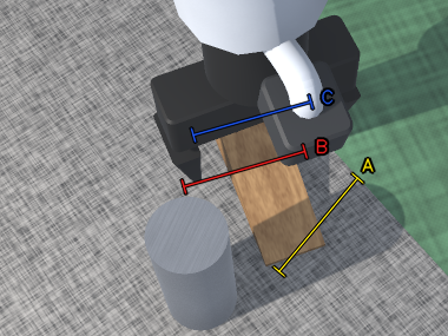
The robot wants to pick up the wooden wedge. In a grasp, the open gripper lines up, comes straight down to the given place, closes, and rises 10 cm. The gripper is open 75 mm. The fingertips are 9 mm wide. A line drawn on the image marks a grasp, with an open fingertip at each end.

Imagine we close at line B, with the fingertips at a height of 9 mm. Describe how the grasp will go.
It's held firmly, and lifts cleanly.
